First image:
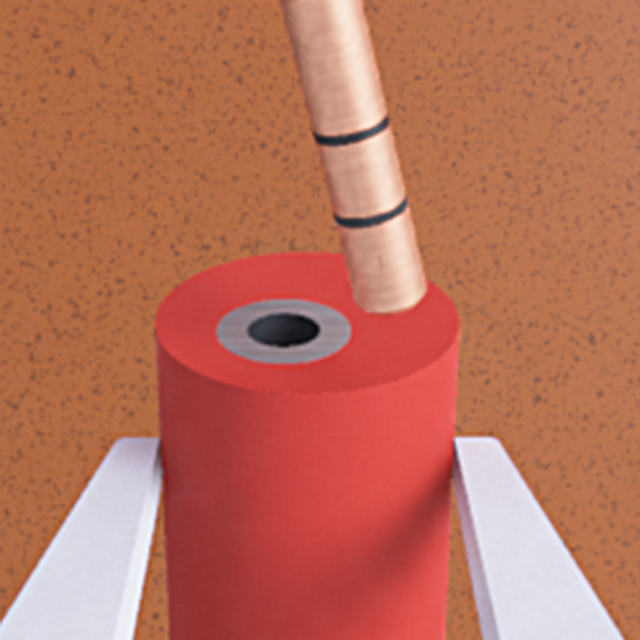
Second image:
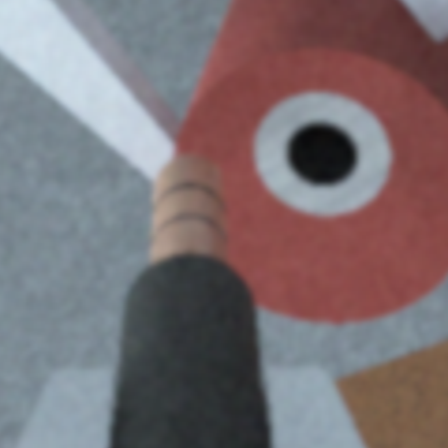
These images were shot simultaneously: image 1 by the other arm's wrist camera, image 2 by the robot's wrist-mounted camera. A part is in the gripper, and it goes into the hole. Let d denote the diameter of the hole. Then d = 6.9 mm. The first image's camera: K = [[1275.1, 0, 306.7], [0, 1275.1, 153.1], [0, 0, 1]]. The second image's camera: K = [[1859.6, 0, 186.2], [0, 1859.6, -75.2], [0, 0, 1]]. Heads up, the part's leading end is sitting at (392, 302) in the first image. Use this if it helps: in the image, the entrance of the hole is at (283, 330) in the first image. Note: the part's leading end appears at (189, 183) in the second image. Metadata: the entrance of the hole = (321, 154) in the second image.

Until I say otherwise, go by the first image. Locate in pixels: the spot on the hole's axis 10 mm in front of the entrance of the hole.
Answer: (283, 232)
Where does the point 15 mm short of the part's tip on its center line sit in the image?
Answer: (355, 147)
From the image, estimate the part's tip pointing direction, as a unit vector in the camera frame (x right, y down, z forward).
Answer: [0.23, 0.91, 0.36]
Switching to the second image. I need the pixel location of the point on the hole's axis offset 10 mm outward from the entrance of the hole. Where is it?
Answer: (310, 206)
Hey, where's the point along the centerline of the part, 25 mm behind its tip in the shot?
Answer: (189, 290)
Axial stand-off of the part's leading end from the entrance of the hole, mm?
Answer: 6 mm
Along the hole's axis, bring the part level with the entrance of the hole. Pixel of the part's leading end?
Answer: (200, 153)
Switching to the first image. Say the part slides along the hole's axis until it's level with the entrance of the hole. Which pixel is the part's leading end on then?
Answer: (391, 363)
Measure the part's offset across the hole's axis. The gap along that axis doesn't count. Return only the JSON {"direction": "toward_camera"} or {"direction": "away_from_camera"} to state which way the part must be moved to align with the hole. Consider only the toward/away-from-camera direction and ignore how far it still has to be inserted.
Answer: {"direction": "away_from_camera"}
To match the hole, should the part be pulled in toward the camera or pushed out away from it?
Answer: Pushed out
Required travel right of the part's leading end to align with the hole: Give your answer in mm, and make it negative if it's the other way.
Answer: -10
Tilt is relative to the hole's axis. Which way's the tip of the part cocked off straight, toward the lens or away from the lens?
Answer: Away
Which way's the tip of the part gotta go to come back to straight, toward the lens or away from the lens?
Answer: Toward
